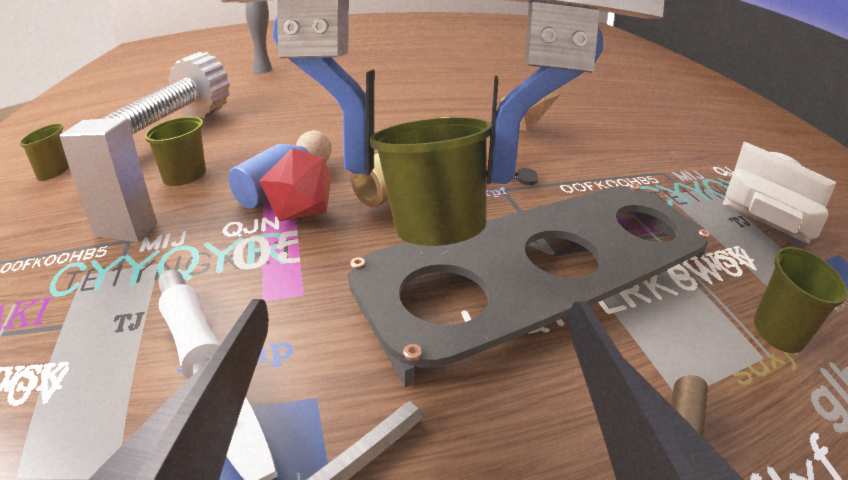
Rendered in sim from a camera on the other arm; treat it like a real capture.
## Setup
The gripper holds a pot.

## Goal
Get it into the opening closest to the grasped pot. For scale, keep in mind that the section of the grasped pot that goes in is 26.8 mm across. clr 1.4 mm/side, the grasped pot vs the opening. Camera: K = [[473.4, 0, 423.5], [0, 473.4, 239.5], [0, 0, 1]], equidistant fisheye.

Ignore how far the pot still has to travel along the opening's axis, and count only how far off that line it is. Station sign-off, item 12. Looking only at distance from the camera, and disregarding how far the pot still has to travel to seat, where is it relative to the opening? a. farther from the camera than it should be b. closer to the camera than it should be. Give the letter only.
a
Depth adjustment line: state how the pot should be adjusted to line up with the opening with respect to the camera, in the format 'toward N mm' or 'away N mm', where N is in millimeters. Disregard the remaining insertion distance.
toward 0.9 mm
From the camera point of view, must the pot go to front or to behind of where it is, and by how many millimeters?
To front, 0.9 mm
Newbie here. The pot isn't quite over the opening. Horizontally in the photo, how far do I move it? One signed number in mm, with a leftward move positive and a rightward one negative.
-2.1 mm
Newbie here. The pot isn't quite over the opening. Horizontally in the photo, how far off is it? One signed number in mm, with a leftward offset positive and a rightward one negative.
+2.1 mm
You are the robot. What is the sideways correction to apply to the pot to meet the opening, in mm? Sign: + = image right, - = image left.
+2.1 mm
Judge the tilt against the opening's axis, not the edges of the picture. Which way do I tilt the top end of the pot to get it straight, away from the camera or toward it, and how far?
Toward the camera, 9.9 degrees
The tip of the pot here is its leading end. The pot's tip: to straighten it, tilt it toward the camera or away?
Away, by 9.9°.
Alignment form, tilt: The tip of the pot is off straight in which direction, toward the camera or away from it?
The tip is off straight by 9.9° toward the camera.
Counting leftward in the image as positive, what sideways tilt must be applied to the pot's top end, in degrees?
-8.4°
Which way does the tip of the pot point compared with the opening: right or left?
Right
